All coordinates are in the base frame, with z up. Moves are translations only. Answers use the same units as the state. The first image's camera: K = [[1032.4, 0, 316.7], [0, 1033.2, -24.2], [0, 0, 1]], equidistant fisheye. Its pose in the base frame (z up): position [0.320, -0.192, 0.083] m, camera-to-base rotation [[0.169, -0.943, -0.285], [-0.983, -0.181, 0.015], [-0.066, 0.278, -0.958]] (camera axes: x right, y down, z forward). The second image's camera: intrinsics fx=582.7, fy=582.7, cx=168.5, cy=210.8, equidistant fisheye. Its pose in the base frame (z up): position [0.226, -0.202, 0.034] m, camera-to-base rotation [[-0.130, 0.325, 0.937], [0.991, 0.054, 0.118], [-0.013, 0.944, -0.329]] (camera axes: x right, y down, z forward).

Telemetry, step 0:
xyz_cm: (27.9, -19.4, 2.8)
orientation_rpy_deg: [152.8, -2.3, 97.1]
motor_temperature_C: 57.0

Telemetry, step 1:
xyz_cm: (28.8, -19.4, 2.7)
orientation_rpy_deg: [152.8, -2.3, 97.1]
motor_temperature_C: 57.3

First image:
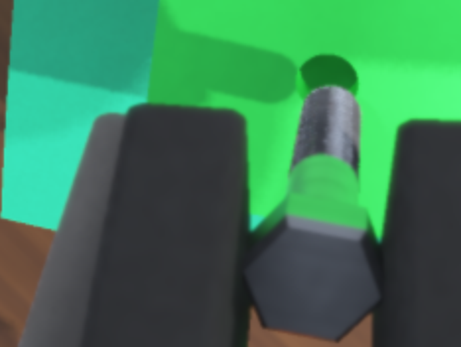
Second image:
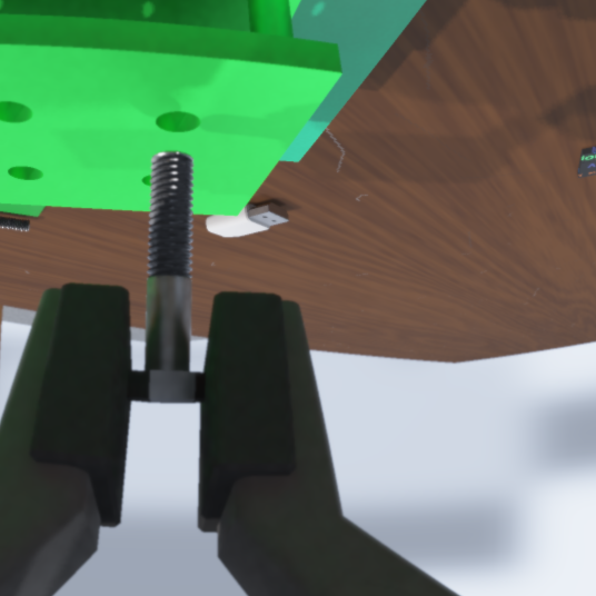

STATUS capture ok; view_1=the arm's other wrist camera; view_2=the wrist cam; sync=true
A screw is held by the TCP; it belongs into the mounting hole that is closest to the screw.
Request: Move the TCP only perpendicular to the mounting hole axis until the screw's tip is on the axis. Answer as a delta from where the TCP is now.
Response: (0.0, 0.1, 0.0)
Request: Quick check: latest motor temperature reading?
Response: 57.3 C
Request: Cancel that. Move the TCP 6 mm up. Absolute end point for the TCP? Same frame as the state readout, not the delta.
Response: (28.8, -19.4, 3.3)
